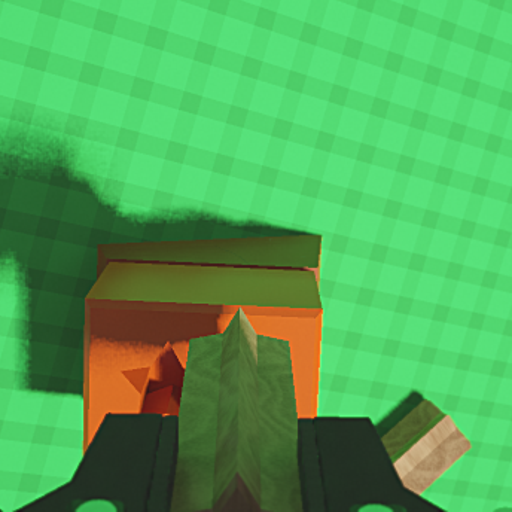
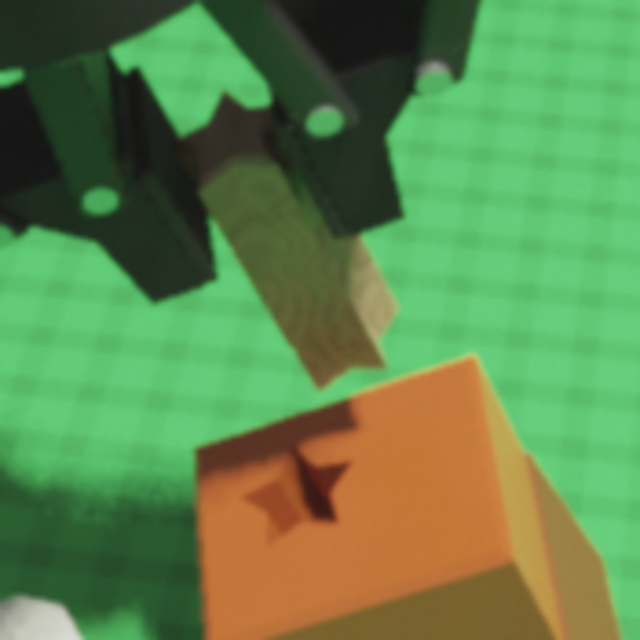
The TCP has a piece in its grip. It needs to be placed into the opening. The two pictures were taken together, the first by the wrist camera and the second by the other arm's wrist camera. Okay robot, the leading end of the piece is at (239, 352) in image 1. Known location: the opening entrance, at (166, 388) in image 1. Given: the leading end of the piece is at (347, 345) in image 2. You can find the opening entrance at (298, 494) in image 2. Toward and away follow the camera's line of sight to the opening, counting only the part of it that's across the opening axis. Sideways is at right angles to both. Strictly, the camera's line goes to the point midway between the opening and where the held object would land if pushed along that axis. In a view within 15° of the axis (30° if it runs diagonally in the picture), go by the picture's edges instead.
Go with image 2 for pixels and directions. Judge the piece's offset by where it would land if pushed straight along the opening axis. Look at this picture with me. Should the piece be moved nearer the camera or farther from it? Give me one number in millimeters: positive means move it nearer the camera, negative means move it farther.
+8.9 mm
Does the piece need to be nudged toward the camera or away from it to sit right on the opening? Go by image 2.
Toward it
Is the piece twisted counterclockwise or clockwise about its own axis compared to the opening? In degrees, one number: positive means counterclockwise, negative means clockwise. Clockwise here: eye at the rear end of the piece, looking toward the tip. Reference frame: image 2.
1
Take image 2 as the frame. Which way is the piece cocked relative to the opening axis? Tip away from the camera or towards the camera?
away
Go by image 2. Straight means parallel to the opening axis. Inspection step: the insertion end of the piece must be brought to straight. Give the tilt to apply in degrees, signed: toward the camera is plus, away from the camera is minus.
5°
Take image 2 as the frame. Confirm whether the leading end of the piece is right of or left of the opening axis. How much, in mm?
right, 18.6 mm
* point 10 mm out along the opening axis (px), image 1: (161, 409)
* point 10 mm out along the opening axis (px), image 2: (274, 457)
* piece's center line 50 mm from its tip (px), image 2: (234, 143)
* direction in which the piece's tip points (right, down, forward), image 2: [0.30, 0.58, 0.76]
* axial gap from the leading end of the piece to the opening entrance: 13.9 mm
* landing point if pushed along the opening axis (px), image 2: (377, 399)
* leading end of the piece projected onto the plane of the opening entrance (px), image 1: (241, 327)
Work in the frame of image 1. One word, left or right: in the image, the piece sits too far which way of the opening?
right
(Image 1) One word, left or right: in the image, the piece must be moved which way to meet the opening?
left
